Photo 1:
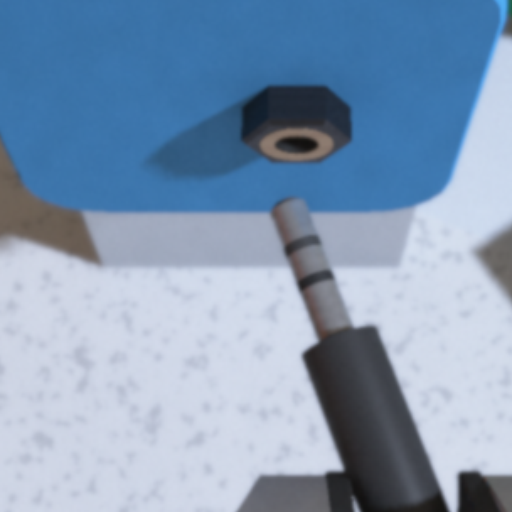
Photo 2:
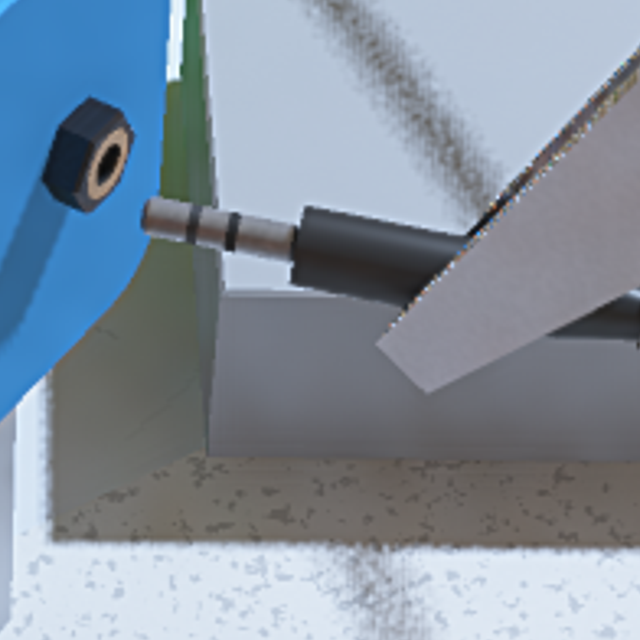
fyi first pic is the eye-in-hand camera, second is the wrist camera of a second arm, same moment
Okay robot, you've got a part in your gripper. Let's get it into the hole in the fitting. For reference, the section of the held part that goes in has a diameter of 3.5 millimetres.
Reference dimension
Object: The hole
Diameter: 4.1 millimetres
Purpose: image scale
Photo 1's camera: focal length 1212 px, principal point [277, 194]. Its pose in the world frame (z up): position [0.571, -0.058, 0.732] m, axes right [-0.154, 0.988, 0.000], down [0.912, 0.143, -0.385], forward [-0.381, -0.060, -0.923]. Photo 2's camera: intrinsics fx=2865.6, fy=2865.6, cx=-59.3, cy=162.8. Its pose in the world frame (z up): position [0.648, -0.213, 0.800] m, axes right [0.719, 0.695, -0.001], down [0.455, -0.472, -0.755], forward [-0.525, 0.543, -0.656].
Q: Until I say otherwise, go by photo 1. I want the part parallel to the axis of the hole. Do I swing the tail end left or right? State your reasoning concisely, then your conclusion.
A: Tip at [285, 203]
20 mm back along its center line: [363, 405]
If it were straight, that would be at [286, 418]
The difference has a component of 77.9 px right
At about 11.54 px/mm, that's 77.9 / 11.54 = 6.8 mm
Its tail end leans asin(6.8 / 20) = 20° that way, so its tip points left
=> Left
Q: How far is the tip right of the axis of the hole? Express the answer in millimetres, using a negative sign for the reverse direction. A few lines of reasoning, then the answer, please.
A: Tip at [285, 203], hole at [296, 144]
Gap along the axis ≈ 4.6 mm
Pushed straight in, it lands at [285, 158]
Its miss has a component of 11.3 px left
Scale that way ≈ 10.76 px/mm
Offset = 11.3 / 10.76 = 1.1 mm
=> -1.1
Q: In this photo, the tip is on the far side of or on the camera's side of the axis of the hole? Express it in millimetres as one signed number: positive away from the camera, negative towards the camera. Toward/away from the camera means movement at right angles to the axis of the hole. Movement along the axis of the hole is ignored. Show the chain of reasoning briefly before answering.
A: Photo 1: tip at [285, 203], hole at [296, 144]
Photo 2: tip at [143, 214], hole at [107, 164]
Let g be the gap along the axis, d the offset away from photo 1's camera, and s the offset to the right in photo 1
s ≈ -1.0 mm
In photo 1 it looks 5.4 mm out along the axis: 0.91 g + 0.42 d = 5.4
In photo 2 it looks 2.8 mm across the axis (down is positive): 0.7 d - 0.72 s = 2.8
Solving: g = 4.6 mm, d = 3.0 mm
=> 3.0
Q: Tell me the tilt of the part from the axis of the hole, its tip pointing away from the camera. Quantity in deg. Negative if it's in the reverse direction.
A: -2
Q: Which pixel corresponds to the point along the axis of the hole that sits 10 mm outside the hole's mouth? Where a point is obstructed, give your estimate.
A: [297, 247]
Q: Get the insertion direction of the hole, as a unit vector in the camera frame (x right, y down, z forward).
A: [0.00, -0.92, 0.39]
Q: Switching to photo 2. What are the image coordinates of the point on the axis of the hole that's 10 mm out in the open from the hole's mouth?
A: [203, 207]
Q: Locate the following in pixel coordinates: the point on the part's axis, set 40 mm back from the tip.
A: [593, 304]
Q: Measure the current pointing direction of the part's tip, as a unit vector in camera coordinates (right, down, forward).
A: [-0.96, -0.19, 0.18]
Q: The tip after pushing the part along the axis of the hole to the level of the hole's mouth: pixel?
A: [100, 194]
